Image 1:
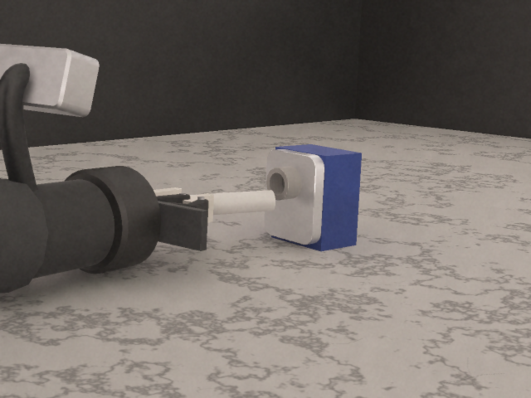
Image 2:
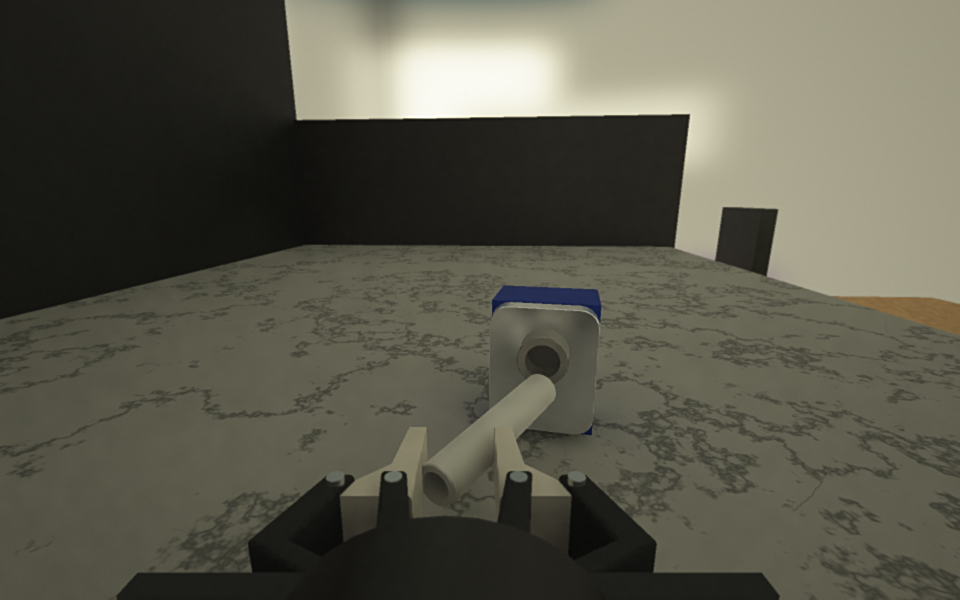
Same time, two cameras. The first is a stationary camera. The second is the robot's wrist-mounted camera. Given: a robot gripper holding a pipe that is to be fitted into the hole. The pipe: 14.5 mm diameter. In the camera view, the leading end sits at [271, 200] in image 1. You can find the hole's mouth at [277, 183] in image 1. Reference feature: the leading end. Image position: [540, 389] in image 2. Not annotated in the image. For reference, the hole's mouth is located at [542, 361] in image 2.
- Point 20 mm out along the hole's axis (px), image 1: [255, 186]
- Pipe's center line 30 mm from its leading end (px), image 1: [230, 203]
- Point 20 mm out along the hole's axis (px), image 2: [538, 380]
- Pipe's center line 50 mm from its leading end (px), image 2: [477, 448]
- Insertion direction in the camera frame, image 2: [0.22, -0.25, 0.94]
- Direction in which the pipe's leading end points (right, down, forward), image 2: [0.55, -0.25, 0.80]
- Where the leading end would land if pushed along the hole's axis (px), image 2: [541, 385]
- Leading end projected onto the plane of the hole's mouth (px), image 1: [276, 199]
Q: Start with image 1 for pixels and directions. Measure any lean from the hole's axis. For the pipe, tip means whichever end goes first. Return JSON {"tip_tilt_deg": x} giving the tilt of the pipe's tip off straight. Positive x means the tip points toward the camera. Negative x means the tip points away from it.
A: {"tip_tilt_deg": 21}
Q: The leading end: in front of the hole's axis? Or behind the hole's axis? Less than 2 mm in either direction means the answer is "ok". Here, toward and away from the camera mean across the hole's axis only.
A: Behind
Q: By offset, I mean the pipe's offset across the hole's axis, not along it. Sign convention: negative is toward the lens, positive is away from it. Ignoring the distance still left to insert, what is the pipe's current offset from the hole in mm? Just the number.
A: 2.8
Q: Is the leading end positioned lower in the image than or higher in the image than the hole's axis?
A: Lower
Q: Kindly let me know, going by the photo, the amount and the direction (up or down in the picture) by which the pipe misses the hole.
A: Down, 10.9 mm
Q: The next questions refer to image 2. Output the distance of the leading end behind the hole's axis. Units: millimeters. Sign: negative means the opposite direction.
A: 11.2
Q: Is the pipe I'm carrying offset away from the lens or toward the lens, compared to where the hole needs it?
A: It's offset away from the lens.
